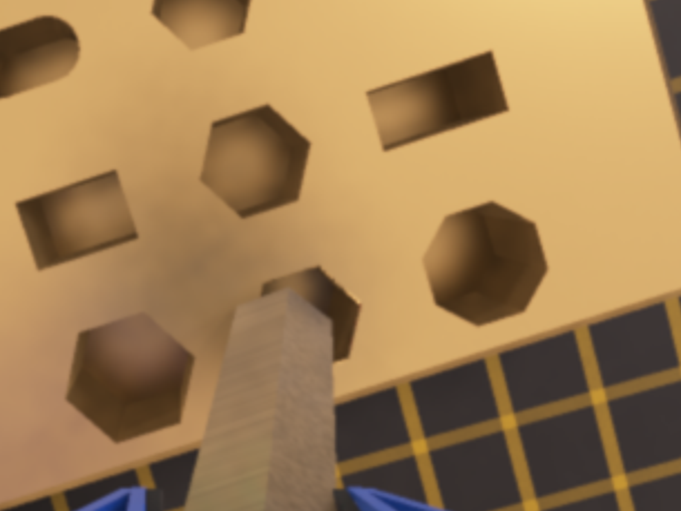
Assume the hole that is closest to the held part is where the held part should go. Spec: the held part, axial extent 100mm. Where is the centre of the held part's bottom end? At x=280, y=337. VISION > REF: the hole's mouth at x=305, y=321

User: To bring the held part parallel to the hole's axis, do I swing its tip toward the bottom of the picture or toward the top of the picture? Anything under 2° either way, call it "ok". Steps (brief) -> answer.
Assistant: Tip at x=280, y=337
50 mm back along its center line: x=266, y=451
If it were straight, that would be at x=312, y=393
The difference has a component of 60.3 px toward the bottom of the picture
At about 7.93 px/mm, that's 60.3 / 7.93 = 7.6 mm
Its back end leans asin(7.6 / 50) = 9° that way, so its tip points toward the top of the picture
Answer: Down
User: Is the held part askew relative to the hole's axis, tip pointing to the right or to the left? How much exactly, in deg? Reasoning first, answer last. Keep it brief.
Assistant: Tip at x=280, y=337
50 mm back along its center line: x=266, y=451
If it were straight, that would be at x=312, y=393
The difference has a component of 44.0 px to the left
At about 8.11 px/mm, that's 44.0 / 8.11 = 5.4 mm
Its back end leans asin(5.4 / 50) = 6° that way, so its tip points to the right
Answer: 6° right
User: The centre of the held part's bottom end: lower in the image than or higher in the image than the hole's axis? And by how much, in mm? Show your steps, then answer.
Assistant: Tip at x=280, y=337, hole at x=305, y=321
Gap along the axis ≈ 2.0 mm
Pushed straight in, it lands at x=279, y=336
Its miss has a component of 14.4 px toward the bottom of the picture
Scale that way ≈ 5.99 px/mm
Offset = 14.4 / 5.99 = 2.4 mm
Answer: 2.4 mm lower
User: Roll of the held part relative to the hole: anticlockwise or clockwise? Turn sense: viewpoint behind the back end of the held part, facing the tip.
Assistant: Anticlockwise
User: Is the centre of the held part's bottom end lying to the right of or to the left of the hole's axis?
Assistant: Left
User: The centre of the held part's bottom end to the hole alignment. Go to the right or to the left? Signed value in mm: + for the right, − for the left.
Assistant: 4.3
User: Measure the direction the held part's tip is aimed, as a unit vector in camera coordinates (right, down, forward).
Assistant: [0.13, -0.29, 0.95]
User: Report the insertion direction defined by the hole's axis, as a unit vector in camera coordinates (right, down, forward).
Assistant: [0.02, -0.14, 0.99]
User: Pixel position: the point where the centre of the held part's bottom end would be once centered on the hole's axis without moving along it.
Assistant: x=306, y=323
